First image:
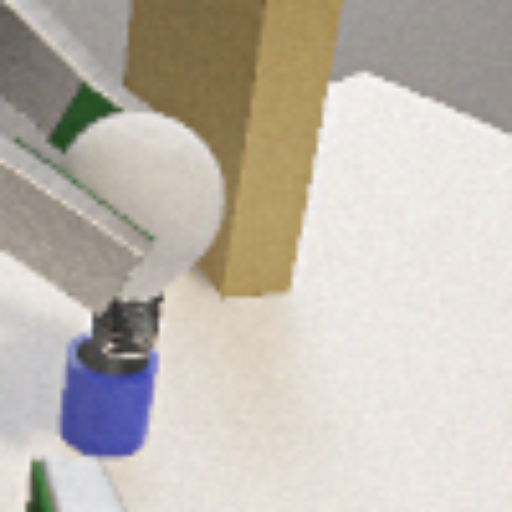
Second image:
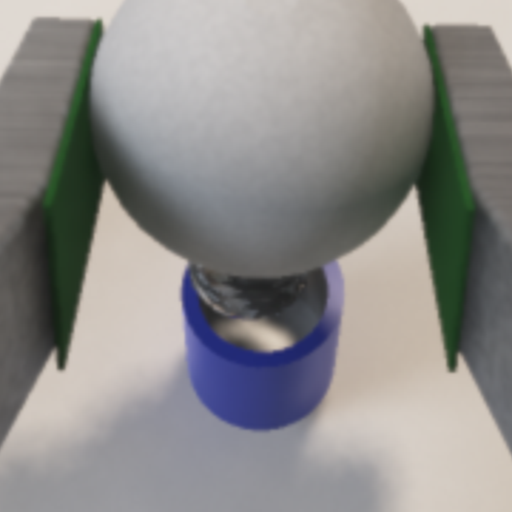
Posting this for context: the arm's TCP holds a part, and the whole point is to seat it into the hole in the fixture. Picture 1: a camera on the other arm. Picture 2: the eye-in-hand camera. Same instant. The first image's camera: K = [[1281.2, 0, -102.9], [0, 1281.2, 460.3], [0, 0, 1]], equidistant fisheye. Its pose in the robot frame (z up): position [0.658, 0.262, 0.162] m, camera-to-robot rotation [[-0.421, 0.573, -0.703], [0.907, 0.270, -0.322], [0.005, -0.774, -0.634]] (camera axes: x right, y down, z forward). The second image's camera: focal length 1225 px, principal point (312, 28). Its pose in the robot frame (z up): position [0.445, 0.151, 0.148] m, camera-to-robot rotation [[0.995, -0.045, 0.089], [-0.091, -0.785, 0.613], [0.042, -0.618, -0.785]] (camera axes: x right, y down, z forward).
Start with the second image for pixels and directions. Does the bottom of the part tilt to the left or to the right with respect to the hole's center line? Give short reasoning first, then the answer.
Bottom at (249, 265)
30 mm back along its center line: (261, 116)
If it were straight, that would be at (250, 115)
The difference has a component of 11.2 px to the right
At about 10.72 px/mm, that's 11.2 / 10.72 = 1.0 mm
Its upper end leans asin(1.0 / 30) = 2° that way, so its bottom points to the left
Answer: Left
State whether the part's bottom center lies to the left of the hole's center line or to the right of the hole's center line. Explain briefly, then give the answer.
Bottom at (249, 265), hole at (263, 289)
Gap along the axis ≈ 3.3 mm
Pushed straight in, it lands at (249, 279)
Its miss has a component of 13.5 px to the left
Scale that way ≈ 8.75 px/mm
Offset = 13.5 / 8.75 = 1.5 mm
Answer: Left
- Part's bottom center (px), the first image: (123, 339)
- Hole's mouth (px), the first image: (113, 354)
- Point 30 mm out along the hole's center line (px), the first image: (128, 222)
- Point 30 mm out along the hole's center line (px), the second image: (266, 147)
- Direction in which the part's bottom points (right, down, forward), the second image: [-0.08, 0.62, 0.78]
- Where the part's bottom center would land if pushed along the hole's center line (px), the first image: (121, 353)
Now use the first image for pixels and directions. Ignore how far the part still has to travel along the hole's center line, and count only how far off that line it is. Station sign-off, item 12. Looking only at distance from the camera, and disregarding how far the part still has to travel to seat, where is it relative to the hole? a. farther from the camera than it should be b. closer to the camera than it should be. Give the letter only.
a
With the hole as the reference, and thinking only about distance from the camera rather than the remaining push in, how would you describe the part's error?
Further from the camera than the target
